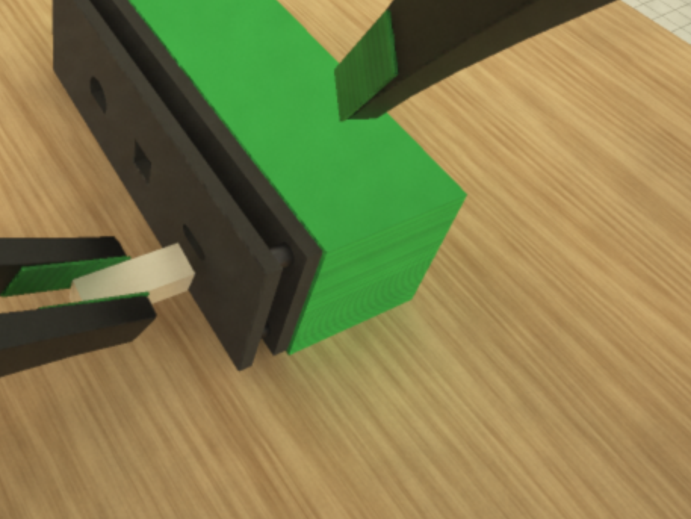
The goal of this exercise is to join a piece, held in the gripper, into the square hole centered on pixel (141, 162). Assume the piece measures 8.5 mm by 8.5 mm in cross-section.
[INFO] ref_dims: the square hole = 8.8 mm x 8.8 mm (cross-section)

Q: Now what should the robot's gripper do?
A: Swing the piece's tail end 2° away from the camera, pivoting on its tip. Twist it 8° counterclockwise, as seen from its tail end. Shift the piece 27.5 mm up in the image and 15.0 mm away from the camera. Then guide it straight in.
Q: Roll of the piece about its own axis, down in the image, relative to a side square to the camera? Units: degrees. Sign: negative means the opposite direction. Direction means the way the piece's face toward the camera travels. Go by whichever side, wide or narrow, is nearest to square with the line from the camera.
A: -22
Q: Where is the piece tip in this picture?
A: (182, 266)
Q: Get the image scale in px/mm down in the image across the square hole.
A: 3.8
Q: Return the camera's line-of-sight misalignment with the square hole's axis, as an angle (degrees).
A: 70°
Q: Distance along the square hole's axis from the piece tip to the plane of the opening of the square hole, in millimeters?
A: 4.8 mm
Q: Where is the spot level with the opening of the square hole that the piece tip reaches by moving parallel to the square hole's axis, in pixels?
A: (200, 260)
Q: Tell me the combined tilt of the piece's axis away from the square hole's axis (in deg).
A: 3°
